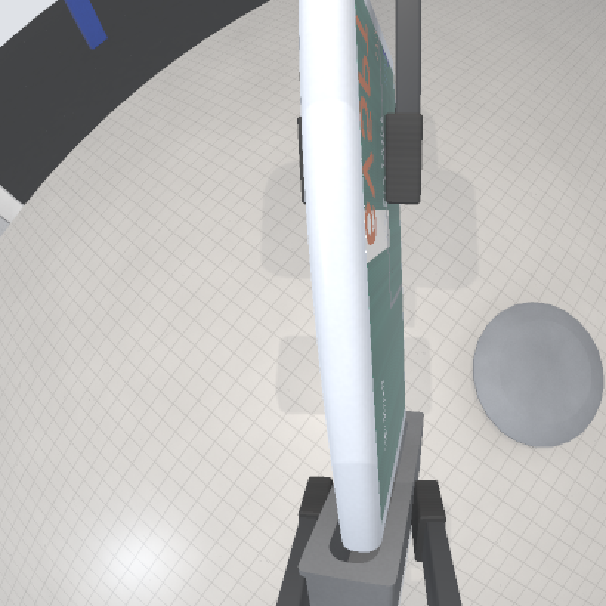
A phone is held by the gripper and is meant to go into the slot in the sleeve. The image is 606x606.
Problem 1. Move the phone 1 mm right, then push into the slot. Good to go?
No. That move goes the wrong way. Tilt the phone's rear end 3° right, pivoting on its leading end. Shift the phone 1 mm left. Then slide it straight in.
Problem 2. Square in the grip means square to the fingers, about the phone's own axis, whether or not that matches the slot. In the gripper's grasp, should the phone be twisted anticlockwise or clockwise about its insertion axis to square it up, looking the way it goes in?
Anticlockwise
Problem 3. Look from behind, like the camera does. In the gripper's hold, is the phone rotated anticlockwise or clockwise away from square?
It's rotated clockwise by 4 degrees.
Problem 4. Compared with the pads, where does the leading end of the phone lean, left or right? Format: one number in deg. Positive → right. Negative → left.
3
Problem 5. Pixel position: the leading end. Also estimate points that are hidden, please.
[380, 468]
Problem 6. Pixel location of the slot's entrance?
[376, 473]
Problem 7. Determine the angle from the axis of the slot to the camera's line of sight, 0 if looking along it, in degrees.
52°
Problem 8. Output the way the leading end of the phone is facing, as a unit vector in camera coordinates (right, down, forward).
[0.04, 0.93, 0.37]
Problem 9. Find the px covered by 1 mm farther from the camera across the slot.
2.2
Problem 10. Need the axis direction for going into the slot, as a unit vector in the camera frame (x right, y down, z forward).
[-0.02, 0.92, 0.38]
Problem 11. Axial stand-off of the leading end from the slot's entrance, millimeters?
2 mm
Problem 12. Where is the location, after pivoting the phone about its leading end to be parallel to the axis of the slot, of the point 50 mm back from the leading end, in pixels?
[383, 285]
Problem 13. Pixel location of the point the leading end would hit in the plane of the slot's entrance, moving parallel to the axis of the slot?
[380, 474]
